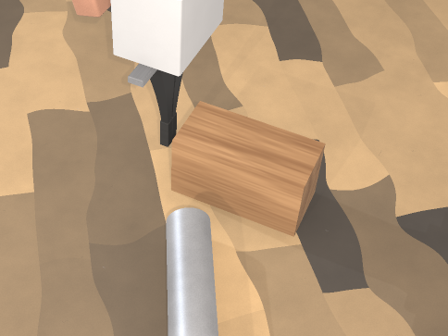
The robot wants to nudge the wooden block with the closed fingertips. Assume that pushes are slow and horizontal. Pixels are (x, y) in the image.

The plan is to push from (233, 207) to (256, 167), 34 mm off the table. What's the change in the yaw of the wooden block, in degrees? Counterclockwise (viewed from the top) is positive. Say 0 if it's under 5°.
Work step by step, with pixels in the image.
In the image, it goes mostly up.
The center of mass is at (246, 167). Projected to the push's height, it's at (246, 162).
The push's line passes right of the center of mass.
Pushing up, right of the center of mass, turns it counterclockwise.
Answer: 18
